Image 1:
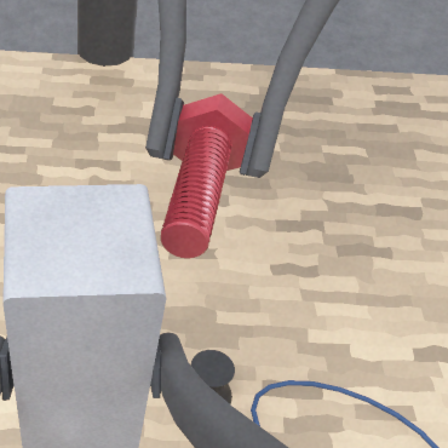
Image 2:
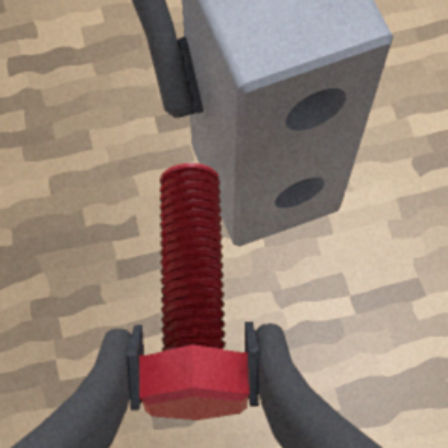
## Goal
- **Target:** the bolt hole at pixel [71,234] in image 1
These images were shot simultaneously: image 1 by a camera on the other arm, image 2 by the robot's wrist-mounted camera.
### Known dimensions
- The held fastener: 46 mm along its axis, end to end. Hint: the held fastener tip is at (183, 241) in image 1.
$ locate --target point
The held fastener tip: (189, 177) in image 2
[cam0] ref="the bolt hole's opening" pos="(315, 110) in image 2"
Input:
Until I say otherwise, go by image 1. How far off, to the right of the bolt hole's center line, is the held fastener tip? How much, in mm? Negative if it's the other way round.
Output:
25.4
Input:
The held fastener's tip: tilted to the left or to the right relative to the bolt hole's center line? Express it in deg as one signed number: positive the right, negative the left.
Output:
-18.9
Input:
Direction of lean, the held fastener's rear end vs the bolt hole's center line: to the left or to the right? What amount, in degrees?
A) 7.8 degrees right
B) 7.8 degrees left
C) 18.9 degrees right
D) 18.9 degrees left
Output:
C
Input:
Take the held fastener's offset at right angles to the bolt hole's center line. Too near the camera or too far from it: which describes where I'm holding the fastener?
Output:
Too far from it.
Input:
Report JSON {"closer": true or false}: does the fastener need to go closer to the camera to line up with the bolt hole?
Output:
{"closer": true}
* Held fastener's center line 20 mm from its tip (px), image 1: (198, 186)
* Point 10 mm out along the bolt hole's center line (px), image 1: (69, 204)
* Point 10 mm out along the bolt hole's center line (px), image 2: (336, 153)
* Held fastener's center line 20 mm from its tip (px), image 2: (192, 273)
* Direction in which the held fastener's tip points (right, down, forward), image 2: [-0.03, -0.95, 0.31]
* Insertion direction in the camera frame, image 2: [-0.35, -0.89, 0.28]
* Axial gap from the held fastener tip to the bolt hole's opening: 1.9 mm
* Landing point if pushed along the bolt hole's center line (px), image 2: (186, 169)
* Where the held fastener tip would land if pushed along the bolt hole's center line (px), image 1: (185, 247)
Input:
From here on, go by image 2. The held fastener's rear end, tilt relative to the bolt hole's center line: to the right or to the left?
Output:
Left
